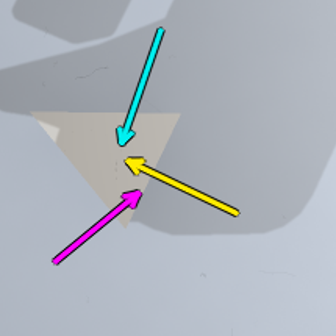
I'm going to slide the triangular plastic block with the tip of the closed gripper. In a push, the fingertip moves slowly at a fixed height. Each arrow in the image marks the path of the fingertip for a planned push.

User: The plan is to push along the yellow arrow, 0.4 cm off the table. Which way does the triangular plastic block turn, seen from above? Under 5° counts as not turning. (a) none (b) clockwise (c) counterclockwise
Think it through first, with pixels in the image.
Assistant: The push goes from [236, 213] to [128, 161].
In the image, it goes mostly left.
The center of mass is at [111, 152].
The push's line passes through the center of mass.
Pushing left, through the center of mass, slides it with almost no turn.
Answer: a
